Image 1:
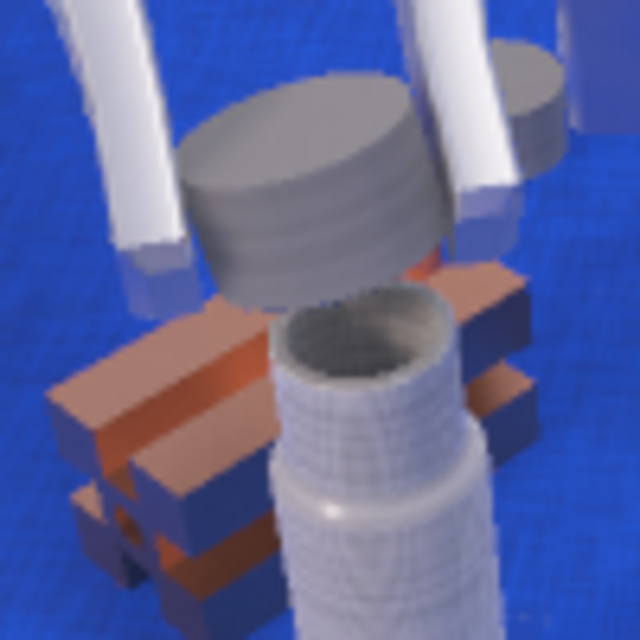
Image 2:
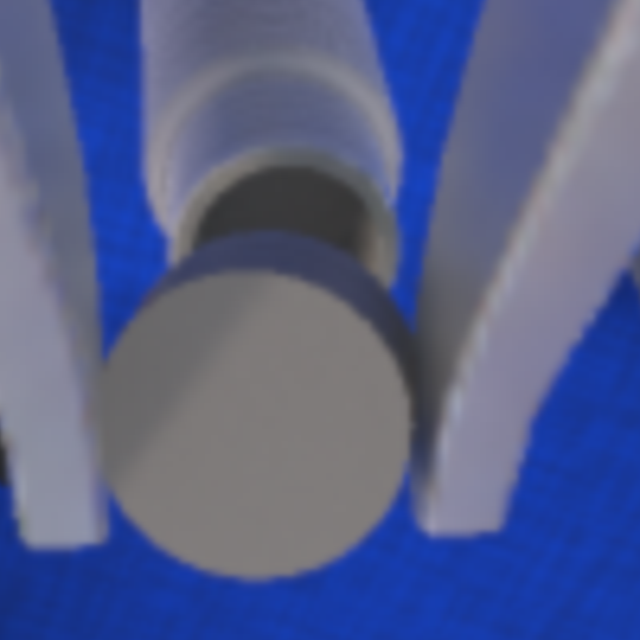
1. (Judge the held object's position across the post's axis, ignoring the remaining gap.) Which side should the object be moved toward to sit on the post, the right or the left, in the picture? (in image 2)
right
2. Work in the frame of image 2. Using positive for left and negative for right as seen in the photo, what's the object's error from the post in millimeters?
+3 mm
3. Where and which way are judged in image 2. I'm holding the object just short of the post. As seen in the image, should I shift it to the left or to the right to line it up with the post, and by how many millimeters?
To the right, 3 mm
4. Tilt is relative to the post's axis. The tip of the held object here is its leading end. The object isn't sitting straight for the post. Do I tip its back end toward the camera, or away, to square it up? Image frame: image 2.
Away
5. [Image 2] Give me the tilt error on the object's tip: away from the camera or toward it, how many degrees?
Away from the camera, 14°
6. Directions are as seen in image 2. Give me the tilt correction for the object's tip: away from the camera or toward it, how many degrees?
Toward the camera, 14°
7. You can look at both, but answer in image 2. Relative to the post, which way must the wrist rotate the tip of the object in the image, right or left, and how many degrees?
Left, 8 degrees
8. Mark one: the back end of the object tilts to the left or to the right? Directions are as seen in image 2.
left
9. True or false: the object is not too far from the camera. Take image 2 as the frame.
False
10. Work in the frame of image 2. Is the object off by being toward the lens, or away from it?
Away from the lens, 4 mm.
